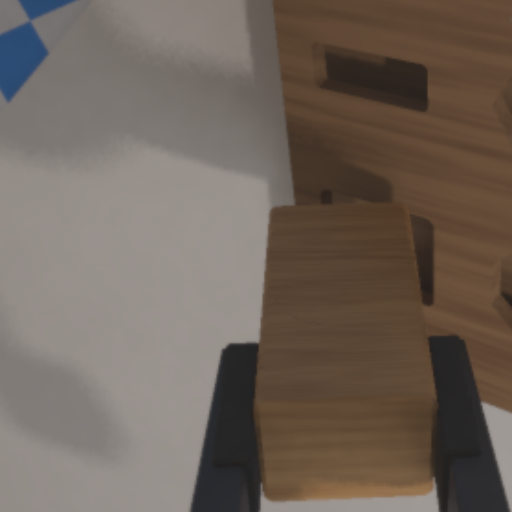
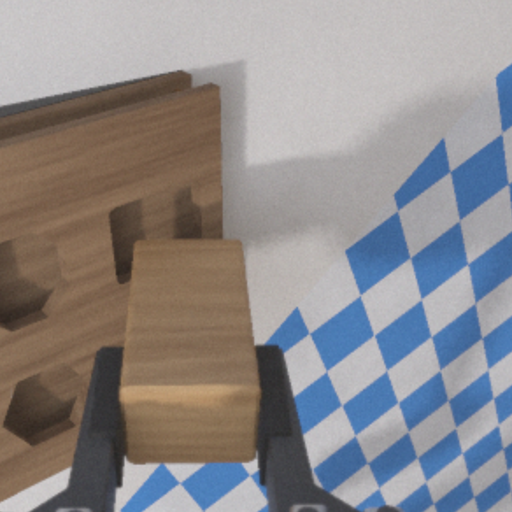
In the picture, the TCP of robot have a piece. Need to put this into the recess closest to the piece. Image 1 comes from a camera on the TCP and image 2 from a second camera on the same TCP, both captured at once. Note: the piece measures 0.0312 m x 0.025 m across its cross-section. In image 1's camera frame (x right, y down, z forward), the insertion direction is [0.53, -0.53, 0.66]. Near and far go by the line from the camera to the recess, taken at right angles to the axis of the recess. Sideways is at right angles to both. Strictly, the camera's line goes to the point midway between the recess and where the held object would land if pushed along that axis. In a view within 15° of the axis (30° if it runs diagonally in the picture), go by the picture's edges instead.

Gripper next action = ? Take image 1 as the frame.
Tilt the piece's back end 25° toward the top of the picture and 25° away from the viewer, pivoting on its tip. Shift the piece 5.9 mm toward the bottom of the picture and 5.8 mm away from the viewer. Then guide it straight in.
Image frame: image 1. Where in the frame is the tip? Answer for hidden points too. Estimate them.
(340, 248)
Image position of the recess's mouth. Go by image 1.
(377, 248)
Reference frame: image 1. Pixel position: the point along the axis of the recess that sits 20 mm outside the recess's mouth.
(331, 291)
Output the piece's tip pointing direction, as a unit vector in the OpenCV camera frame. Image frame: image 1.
[-0.05, -0.59, 0.81]
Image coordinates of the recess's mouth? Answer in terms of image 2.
(158, 232)
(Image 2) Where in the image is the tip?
(188, 274)
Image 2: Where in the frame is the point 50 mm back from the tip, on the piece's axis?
(190, 385)
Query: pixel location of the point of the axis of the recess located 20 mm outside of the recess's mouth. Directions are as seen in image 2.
(196, 259)
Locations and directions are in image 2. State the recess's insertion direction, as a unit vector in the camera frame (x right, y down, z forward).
[-0.58, -0.48, 0.65]
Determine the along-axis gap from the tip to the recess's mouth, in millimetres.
14.3 mm
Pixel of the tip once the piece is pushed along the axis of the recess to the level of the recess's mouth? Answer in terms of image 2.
(162, 255)
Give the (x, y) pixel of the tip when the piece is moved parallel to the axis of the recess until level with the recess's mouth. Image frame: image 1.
(373, 219)
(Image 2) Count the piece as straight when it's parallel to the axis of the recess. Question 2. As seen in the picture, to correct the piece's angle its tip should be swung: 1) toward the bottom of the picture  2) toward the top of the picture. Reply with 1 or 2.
1
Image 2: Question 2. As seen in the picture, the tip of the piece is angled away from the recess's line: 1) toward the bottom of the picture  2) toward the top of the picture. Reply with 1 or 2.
2
